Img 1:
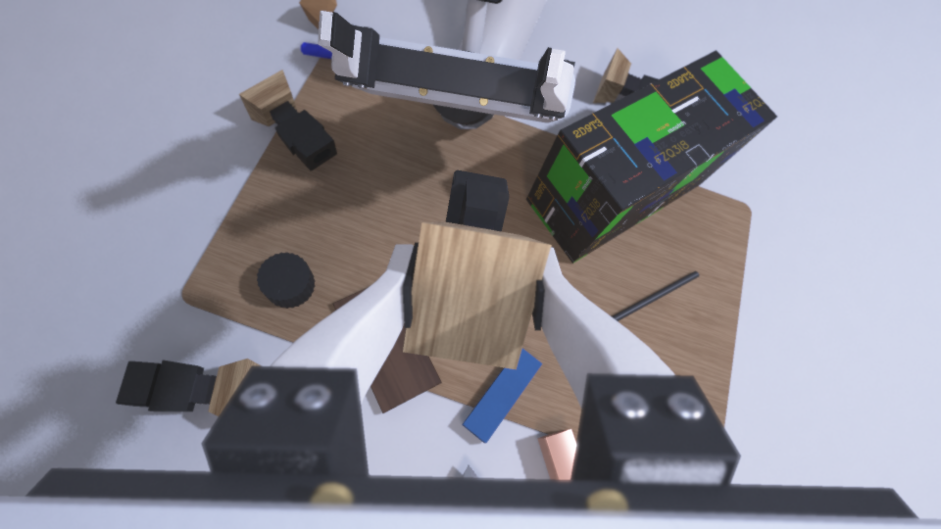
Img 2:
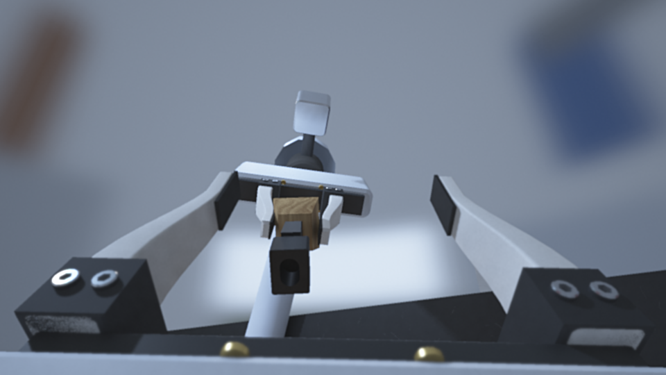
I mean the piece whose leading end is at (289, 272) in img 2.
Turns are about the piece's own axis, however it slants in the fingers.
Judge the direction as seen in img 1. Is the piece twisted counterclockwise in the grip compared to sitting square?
no

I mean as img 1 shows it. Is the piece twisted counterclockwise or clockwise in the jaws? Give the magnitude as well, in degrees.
clockwise, 9°

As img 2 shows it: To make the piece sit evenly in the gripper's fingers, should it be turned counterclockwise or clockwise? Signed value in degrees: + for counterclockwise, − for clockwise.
-9

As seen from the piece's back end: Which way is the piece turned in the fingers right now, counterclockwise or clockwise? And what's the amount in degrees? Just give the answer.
clockwise, 9°

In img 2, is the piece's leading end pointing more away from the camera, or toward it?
toward
